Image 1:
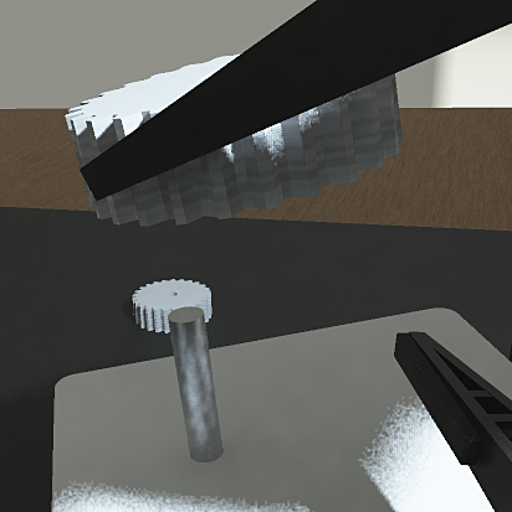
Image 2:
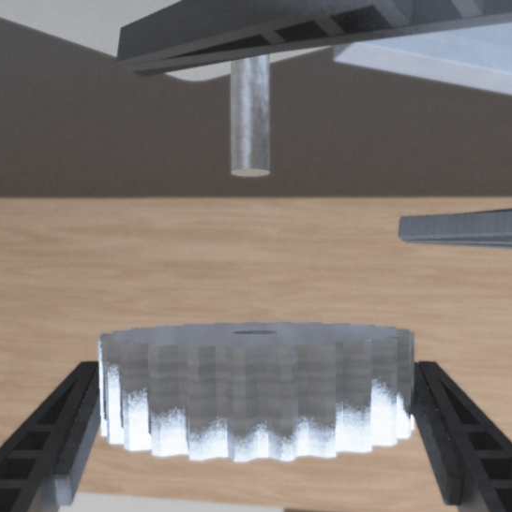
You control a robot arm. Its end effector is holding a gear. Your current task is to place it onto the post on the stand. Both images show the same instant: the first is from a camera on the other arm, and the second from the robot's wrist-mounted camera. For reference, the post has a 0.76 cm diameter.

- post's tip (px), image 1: [185, 314]
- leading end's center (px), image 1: [241, 170]
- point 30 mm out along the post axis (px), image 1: [164, 174]
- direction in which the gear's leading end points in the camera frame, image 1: [0.23, 0.89, 0.40]
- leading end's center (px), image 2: [256, 332]
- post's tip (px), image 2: [250, 172]
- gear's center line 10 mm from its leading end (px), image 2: [256, 388]
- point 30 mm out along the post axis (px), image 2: [250, 326]
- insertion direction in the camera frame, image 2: [0.00, -1.00, -0.02]
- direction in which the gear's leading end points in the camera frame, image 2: [-0.01, -0.99, -0.12]
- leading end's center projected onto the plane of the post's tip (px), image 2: [256, 152]
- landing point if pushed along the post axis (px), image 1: [258, 328]

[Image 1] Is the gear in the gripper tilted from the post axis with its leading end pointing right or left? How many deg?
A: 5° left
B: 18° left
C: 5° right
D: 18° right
C

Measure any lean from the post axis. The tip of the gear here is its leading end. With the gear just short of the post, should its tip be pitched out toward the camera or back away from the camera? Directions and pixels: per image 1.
Back away from the camera

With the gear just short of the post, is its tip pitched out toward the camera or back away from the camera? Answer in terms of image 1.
Out toward the camera

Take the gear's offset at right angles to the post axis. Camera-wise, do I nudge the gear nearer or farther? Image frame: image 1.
farther

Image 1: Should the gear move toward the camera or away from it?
away

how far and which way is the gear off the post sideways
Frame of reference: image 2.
1.1 mm right

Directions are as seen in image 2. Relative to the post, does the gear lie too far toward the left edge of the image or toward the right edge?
It lies too far toward the right edge.
